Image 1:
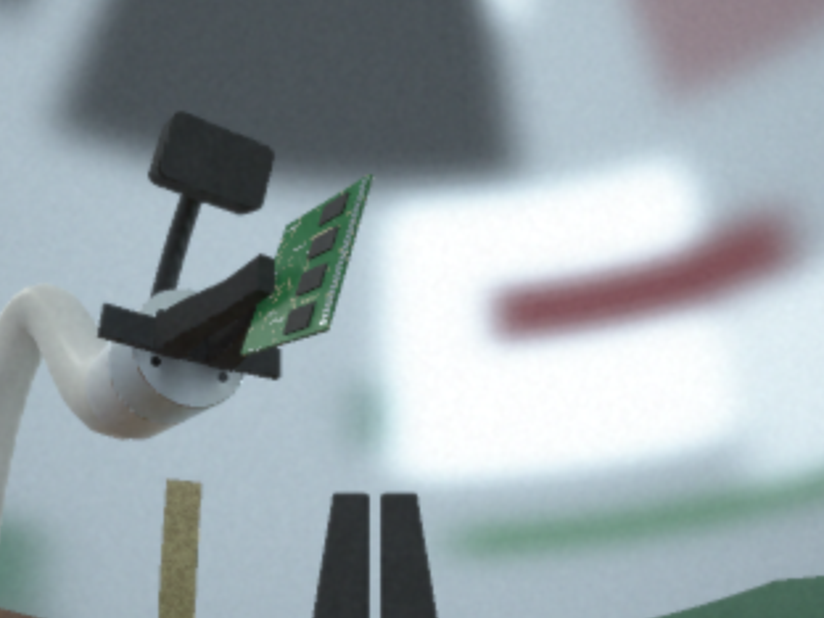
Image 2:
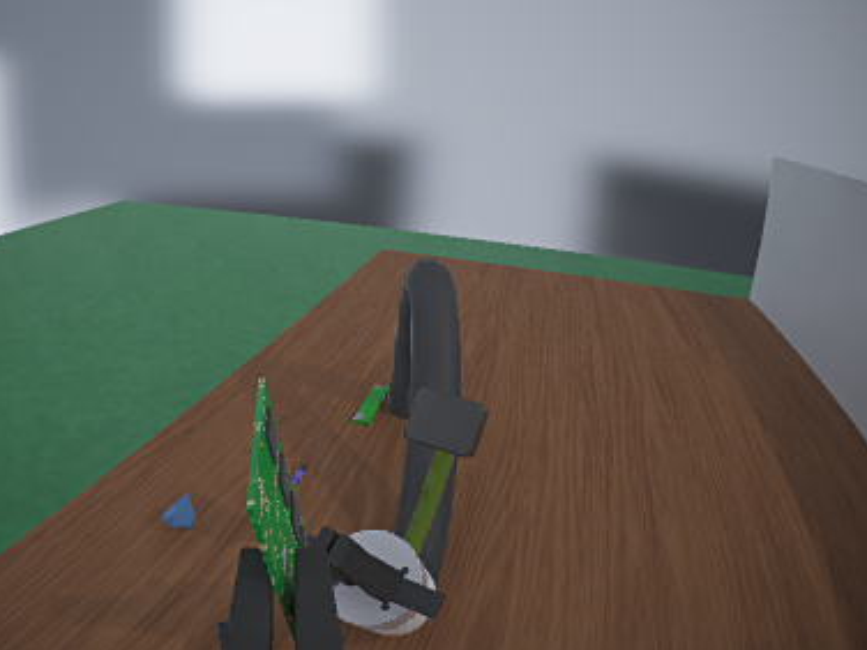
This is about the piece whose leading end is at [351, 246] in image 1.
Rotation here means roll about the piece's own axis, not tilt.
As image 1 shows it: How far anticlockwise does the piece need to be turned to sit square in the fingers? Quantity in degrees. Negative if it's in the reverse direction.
13
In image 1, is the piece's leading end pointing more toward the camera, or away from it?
Toward
